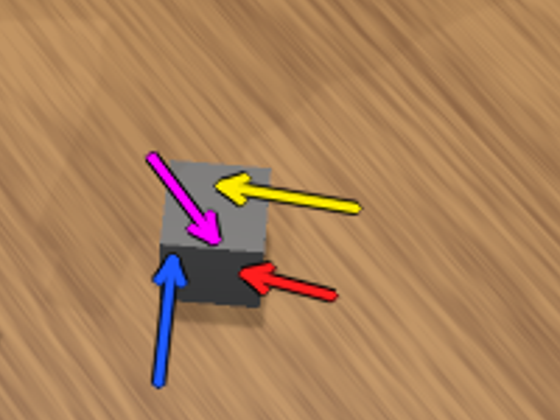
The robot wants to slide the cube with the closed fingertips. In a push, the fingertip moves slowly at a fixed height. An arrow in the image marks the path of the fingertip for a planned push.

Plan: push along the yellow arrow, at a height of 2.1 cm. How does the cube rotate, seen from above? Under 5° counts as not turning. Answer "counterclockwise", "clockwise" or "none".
counterclockwise
